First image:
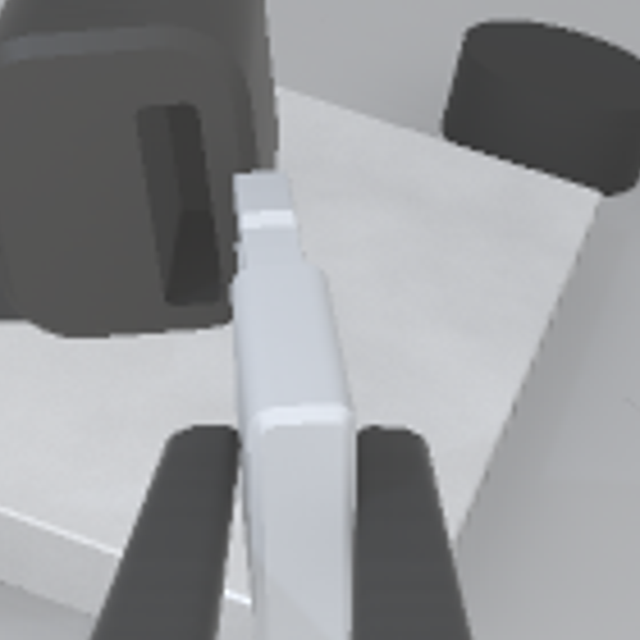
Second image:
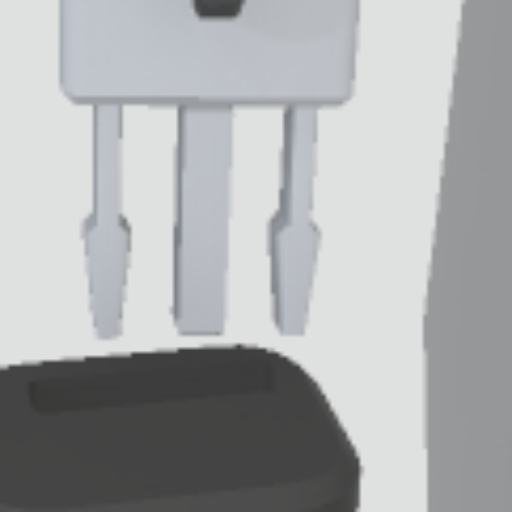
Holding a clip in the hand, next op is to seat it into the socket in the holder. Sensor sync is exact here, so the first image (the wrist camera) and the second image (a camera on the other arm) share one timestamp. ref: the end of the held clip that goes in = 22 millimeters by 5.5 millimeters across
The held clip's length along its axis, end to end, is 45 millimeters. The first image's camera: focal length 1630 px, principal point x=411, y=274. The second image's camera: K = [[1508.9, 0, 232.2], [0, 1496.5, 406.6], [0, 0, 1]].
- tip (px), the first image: x=263, y=257
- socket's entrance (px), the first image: x=181, y=208
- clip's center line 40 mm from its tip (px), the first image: x=299, y=505
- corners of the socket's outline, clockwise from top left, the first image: x=133, y=107, x=197, y=102, x=225, y=302, x=165, y=307
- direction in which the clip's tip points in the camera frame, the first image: [-0.15, -0.52, 0.84]
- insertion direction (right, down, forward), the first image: [-0.04, -0.49, 0.87]
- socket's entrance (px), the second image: x=155, y=385
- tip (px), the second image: x=197, y=327
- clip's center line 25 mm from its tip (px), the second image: x=206, y=67
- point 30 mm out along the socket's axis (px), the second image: x=150, y=65
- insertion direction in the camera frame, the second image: [-0.01, 0.87, 0.50]
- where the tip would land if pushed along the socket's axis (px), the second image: x=197, y=341
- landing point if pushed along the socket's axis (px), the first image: x=263, y=250
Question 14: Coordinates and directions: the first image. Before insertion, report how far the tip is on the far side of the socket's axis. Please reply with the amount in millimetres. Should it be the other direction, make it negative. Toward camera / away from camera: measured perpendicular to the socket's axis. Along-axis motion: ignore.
3.7
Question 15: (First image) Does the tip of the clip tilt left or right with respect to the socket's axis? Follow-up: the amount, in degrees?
left, 6°
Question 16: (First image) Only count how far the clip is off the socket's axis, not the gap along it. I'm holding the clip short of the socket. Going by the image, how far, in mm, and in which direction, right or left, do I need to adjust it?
8.9 mm, left
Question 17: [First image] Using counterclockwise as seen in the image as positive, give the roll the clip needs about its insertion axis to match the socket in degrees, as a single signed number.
5
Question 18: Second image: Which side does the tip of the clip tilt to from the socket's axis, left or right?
left
